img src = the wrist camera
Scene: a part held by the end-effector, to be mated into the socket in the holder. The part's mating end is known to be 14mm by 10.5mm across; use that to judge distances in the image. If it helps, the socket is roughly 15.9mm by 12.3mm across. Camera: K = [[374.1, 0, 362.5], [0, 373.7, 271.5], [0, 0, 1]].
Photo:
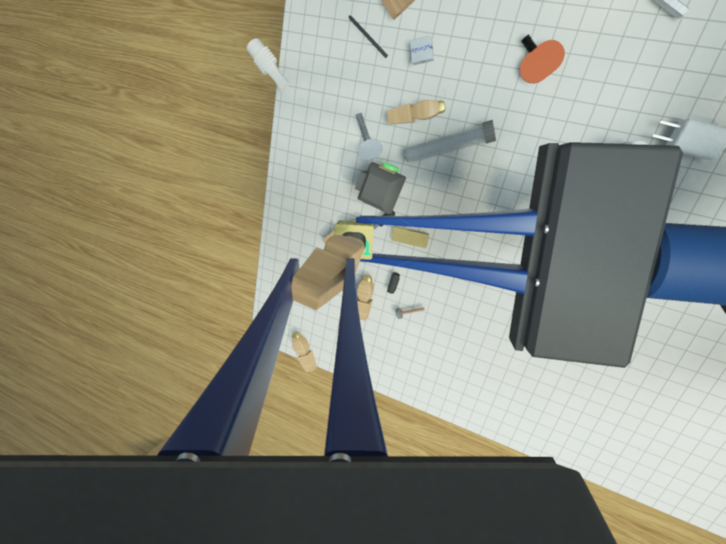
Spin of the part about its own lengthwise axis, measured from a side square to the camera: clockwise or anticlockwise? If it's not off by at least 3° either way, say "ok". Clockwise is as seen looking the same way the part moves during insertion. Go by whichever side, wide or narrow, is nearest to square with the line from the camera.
anticlockwise
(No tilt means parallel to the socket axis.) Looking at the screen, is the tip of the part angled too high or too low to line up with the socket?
Too high
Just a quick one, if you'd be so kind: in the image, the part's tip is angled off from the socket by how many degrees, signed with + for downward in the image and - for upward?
-11°
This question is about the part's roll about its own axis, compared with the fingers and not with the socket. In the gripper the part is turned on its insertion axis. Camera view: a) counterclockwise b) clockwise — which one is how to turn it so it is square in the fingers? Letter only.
a
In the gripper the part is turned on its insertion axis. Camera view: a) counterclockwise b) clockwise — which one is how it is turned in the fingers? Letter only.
b
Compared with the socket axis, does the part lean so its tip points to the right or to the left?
right
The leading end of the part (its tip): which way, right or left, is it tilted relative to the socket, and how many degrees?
Right, 18°
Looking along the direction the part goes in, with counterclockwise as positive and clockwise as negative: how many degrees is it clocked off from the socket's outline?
-14°
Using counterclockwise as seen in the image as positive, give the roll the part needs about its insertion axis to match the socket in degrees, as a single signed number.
14
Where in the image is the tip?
(355, 243)
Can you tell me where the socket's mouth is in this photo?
(353, 241)
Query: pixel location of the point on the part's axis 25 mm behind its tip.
(339, 259)
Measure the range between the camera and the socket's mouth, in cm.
25.0 cm
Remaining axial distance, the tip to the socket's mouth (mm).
Hard to tell from nearly end-on: probably 4 to 30 mm. A look from the side would settle it.
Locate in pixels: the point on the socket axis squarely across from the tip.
(351, 246)
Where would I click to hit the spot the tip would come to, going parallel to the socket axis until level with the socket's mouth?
(356, 239)
